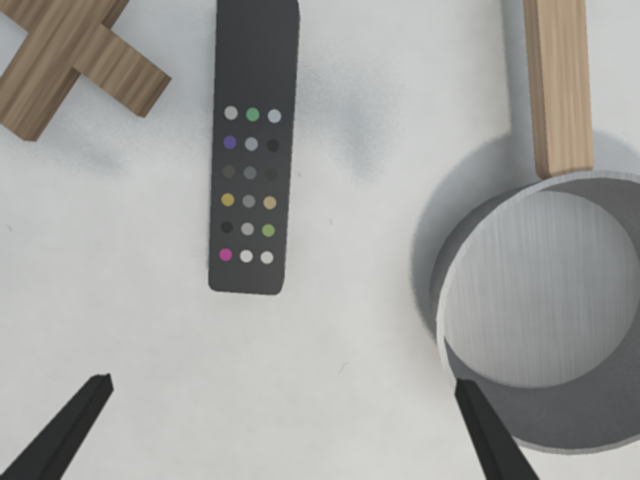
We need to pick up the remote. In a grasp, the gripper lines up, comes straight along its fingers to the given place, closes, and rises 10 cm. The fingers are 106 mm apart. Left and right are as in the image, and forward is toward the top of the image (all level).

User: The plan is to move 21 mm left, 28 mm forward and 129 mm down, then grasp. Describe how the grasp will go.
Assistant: It's held firmly, and lifts cleanly.
